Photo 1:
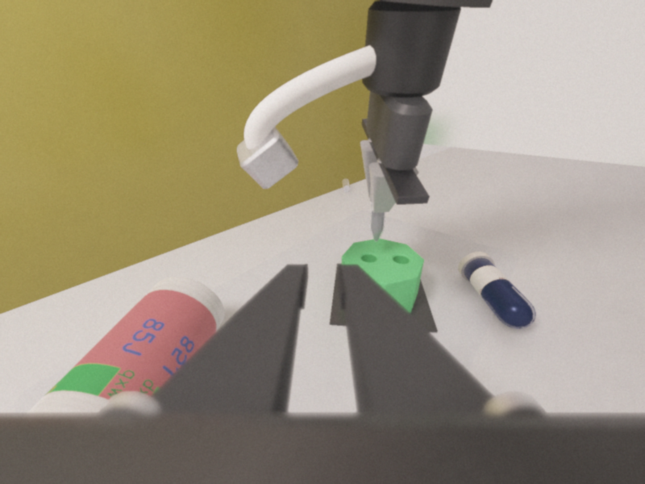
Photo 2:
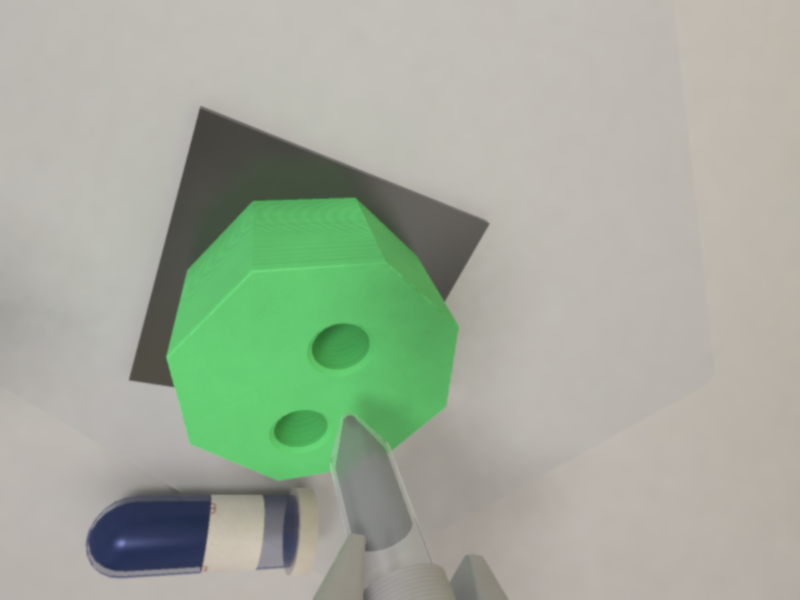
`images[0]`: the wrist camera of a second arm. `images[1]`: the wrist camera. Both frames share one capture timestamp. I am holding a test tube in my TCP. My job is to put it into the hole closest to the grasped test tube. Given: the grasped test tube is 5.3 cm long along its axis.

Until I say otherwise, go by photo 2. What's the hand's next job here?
Tilt the test tube's back end 4 degrees to the left, pivoting on its leading end. Shift the test tube 2.1 mm to the right and 5.2 mm nearer to the camera. Then push it straight in.
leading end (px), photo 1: (376, 241)
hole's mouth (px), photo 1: (369, 257)
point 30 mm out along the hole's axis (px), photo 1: (371, 230)
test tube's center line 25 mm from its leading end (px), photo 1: (377, 216)
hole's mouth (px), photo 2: (341, 350)
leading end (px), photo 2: (348, 417)
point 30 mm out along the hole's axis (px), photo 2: (363, 440)
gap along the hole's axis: 17.9 mm
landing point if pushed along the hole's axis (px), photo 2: (337, 367)
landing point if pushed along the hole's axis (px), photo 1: (374, 257)
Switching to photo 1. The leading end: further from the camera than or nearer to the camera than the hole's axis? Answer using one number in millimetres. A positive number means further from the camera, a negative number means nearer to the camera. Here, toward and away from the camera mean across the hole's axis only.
+1.5
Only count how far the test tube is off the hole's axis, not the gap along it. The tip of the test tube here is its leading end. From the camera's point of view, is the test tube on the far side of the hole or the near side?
The far side
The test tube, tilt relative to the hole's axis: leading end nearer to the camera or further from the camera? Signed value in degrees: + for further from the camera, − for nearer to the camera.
-4
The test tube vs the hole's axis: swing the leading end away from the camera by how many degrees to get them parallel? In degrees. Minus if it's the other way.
+4
